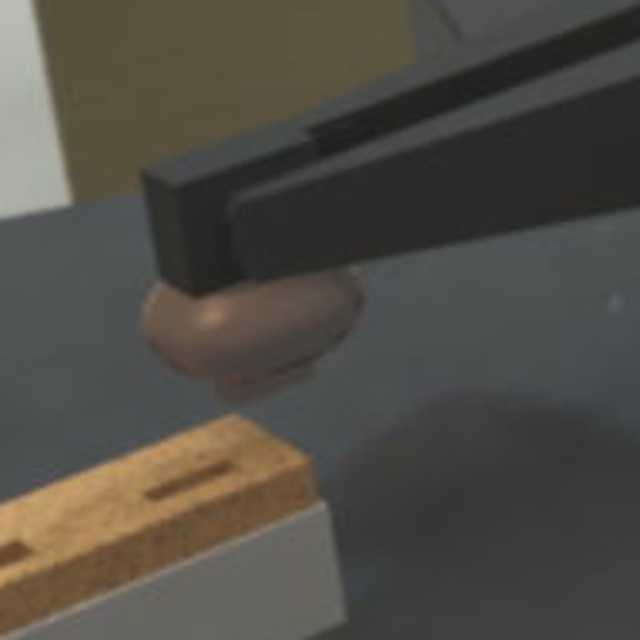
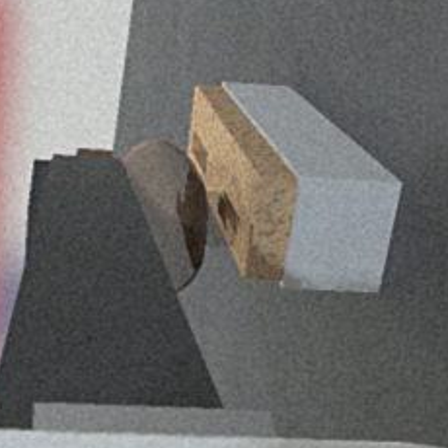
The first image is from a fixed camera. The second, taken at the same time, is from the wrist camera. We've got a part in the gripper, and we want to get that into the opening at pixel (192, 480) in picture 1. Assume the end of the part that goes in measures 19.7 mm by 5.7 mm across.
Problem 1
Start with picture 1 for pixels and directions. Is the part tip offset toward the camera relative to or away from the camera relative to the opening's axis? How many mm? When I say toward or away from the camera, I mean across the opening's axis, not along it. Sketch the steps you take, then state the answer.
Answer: Picture 1: tip at (267, 389), opening at (192, 480)
Picture 2: tip at (226, 217), opening at (230, 211)
Let g be the gap along the axis, d the offset away from picture 1's camera, and s the offset to the right in picture 1
s ≈ 17.3 mm
In picture 1 it looks 15.0 mm out along the axis: 0.9 g + 0.44 d - 0.01 s = 15.0
In picture 2 it looks 0.9 mm out along the axis: 0.97 g - 0.2 d - 0.16 s = 0.9
Solving: g = 7.7 mm, d = 18.8 mm
Final answer: Away, 18.8 mm
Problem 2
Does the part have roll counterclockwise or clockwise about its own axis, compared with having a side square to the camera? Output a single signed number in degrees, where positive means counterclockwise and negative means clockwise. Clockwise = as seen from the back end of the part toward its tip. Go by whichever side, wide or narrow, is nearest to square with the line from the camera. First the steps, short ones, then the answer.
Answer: Across its tip, its midline runs from (226, 404) to (307, 373)
Square to the camera, that would run from (220, 396) to (314, 381)
So it's rolled about 26° counterclockwise
Final answer: 26
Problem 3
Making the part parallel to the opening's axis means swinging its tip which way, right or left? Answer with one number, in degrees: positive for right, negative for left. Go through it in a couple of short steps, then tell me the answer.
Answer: Tip at (267, 389)
30 mm back along its center line: (243, 248)
If it were straight, that would be at (243, 248)
The difference has a component of 0.0 px left
At about 5.21 px/mm, that's 0.0 / 5.21 = 0.0 mm
Its back end leans asin(0.0 / 30) = 0° that way
Final answer: 0
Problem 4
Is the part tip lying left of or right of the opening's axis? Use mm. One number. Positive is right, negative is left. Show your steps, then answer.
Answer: Tip at (267, 389), opening at (192, 480)
Gap along the axis ≈ 7.6 mm
Pushed straight in, it lands at (272, 423)
Its miss has a component of 89.1 px right
Scale that way ≈ 5.14 px/mm
Offset = 89.1 / 5.14 = 17.3 mm
Final answer: 17.3
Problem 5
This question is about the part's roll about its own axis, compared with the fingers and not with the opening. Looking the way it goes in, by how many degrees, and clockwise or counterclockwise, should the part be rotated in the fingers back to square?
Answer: It should be rotated 5° clockwise back to square.
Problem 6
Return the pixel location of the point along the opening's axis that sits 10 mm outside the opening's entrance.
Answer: (183, 433)
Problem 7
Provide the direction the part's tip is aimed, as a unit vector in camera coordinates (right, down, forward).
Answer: [0.11, 0.88, 0.47]
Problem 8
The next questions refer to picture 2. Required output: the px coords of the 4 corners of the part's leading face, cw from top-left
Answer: (220, 192), (236, 225), (233, 245), (217, 211)
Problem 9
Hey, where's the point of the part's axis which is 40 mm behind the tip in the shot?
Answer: (68, 209)
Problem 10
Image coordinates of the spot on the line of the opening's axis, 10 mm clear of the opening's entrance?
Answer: (196, 209)
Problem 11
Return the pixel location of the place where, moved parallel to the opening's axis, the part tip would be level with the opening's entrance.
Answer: (255, 219)
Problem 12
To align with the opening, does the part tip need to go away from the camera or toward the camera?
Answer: Away
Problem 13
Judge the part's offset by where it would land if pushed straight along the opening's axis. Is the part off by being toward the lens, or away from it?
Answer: Toward the lens, 25.4 mm.
